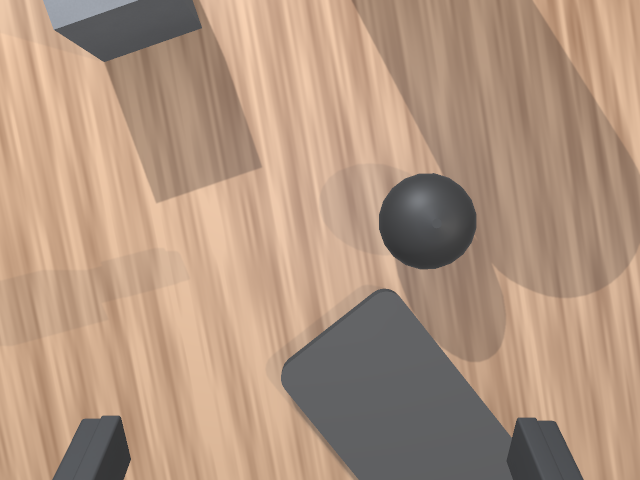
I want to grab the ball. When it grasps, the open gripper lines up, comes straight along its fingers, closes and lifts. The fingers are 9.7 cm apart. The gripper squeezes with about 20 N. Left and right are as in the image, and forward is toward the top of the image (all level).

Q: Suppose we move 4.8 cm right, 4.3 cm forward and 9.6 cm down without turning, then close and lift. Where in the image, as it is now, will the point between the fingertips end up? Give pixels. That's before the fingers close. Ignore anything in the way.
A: (433, 241)

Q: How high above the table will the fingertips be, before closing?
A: 3.6 cm

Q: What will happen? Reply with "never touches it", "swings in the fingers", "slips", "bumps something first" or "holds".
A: slips

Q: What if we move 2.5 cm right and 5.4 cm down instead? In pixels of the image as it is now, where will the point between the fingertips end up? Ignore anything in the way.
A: (391, 372)

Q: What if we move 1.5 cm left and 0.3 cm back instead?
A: (257, 448)
